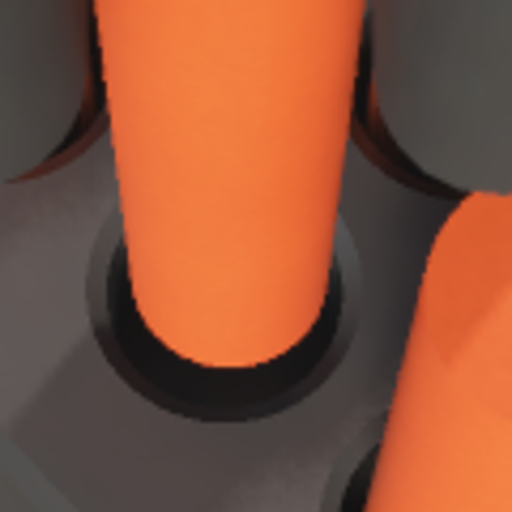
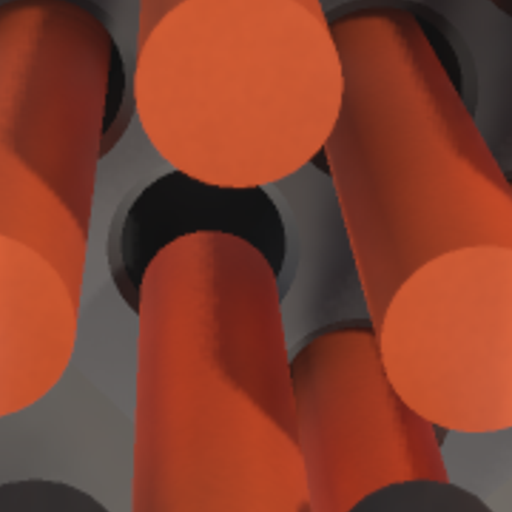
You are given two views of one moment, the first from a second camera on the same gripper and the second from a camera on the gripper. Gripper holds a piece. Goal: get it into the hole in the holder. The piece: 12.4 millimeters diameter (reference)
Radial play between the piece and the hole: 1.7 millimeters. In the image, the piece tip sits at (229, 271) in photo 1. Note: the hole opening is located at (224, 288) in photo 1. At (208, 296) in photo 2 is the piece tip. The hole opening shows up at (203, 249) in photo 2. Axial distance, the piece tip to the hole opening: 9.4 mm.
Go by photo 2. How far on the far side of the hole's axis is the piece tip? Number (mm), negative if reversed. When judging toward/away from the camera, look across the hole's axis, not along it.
1.3

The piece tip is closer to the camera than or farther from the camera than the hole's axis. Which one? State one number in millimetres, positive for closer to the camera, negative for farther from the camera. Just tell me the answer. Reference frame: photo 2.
-1.3
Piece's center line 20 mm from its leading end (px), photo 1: (229, 181)
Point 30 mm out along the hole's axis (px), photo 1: (223, 156)
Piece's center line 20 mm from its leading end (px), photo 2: (213, 381)
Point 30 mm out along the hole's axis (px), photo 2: (209, 369)
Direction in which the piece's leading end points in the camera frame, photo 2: [0.00, -0.30, 0.95]
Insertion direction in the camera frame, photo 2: [0.00, -0.30, 0.95]
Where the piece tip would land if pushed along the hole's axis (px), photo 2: (207, 262)
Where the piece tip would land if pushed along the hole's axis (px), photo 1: (229, 307)
